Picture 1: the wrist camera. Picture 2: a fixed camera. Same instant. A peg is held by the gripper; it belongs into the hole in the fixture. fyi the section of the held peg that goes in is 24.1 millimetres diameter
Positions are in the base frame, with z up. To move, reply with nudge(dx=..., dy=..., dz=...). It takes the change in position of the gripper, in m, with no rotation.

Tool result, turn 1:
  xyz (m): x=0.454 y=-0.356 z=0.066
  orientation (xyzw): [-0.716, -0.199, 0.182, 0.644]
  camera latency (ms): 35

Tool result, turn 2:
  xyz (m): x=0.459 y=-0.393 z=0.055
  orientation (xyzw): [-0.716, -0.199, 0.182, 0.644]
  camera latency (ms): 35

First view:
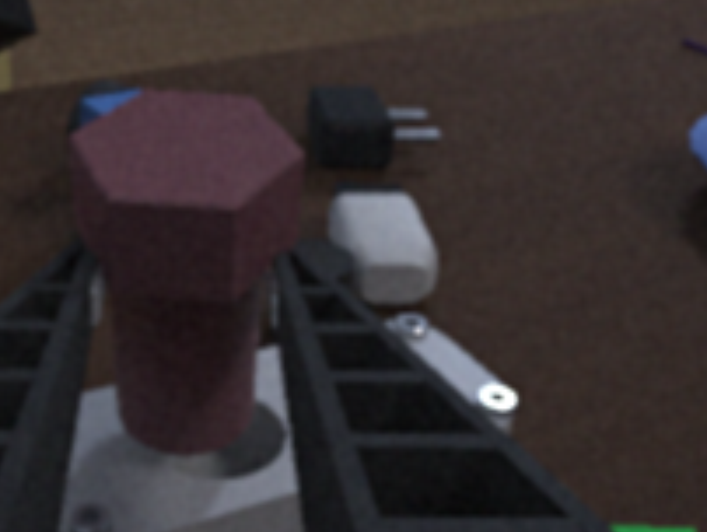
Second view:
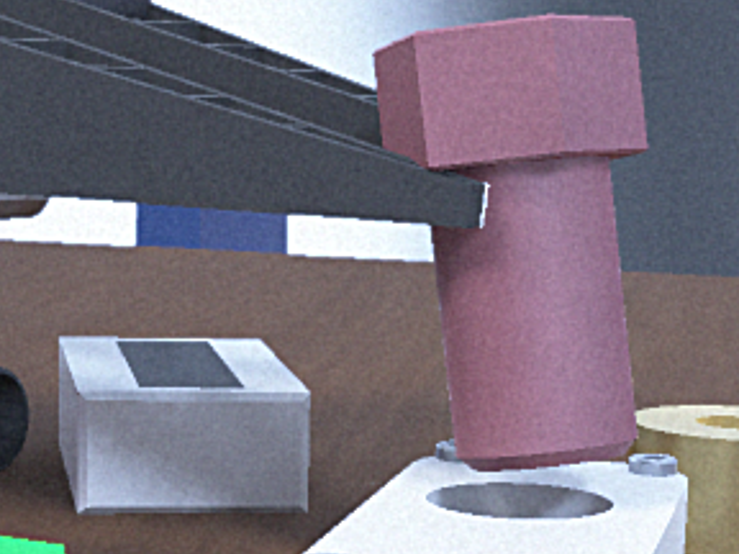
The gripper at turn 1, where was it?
x=0.454 y=-0.356 z=0.066
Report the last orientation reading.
[-0.716, -0.199, 0.182, 0.644]
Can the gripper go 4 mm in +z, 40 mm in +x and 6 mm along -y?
nudge(dx=0.040, dy=-0.006, dz=0.004)
